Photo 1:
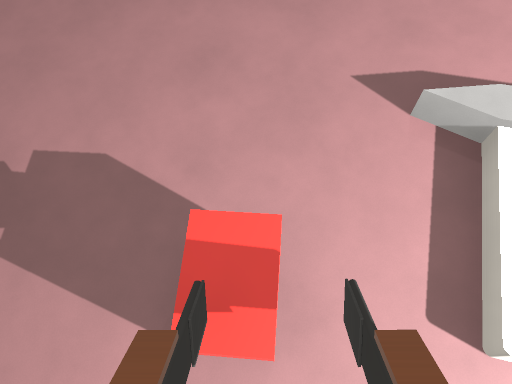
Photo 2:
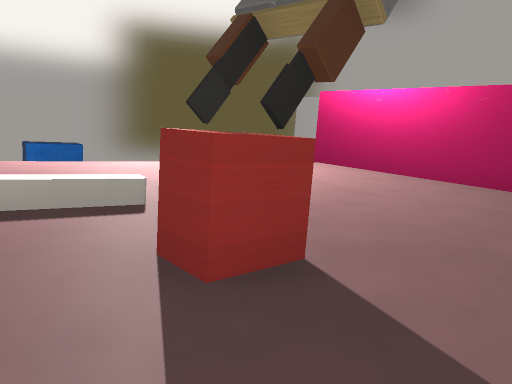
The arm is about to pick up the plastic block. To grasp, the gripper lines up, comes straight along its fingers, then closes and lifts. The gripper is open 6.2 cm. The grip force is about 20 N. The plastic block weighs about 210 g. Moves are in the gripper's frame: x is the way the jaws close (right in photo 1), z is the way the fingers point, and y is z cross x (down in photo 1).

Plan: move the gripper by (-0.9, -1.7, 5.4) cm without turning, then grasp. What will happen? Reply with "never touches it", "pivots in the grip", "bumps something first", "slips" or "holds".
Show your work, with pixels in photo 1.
Open fingertips: (204, 223) and (312, 221)
Their height above the table: 5.0 cm
Way in: a finger hits the plastic block at (193, 266).
Answer: bumps something first

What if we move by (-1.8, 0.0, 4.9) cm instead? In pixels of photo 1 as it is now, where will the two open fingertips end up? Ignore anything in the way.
(188, 254) and (295, 253)

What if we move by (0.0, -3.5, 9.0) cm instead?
(225, 179) and (320, 177)
